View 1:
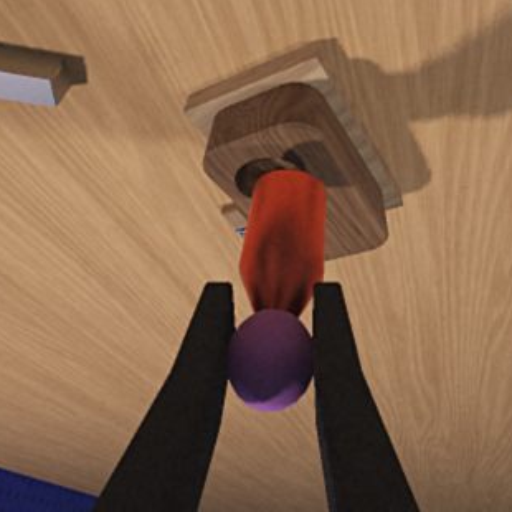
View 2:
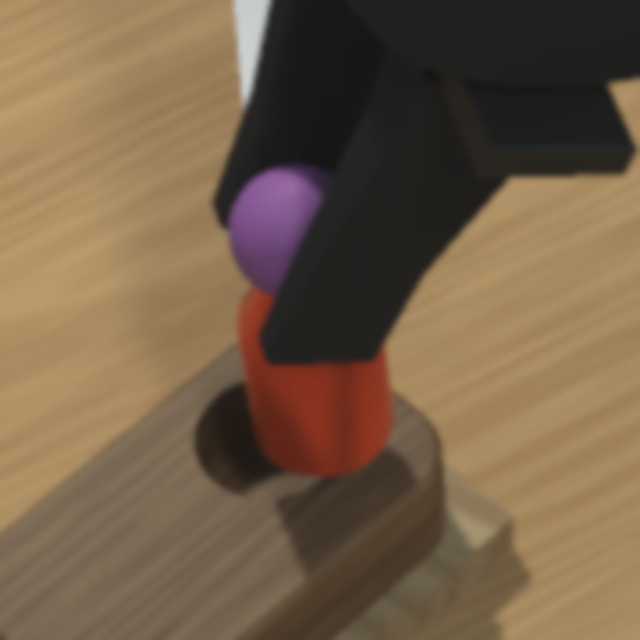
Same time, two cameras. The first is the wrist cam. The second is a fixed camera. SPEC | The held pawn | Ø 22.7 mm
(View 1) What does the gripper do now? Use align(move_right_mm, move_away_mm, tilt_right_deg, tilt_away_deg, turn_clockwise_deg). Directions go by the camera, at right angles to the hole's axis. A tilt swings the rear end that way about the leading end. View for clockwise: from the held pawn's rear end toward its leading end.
align(-6.7, 8.9, 3, -1, 0)
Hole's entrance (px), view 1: (270, 182)
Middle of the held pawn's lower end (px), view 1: (290, 192)
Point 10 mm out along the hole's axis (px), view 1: (268, 206)
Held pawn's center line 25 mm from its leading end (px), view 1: (281, 268)
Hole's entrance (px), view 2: (267, 436)
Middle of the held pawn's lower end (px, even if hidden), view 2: (324, 421)
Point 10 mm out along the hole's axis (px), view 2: (262, 402)
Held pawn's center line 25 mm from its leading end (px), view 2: (309, 324)
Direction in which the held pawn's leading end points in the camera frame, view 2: [0.08, 0.63, 0.77]
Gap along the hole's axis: 10.7 mm
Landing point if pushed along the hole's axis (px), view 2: (328, 458)
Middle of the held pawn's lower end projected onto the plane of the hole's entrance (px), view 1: (291, 166)
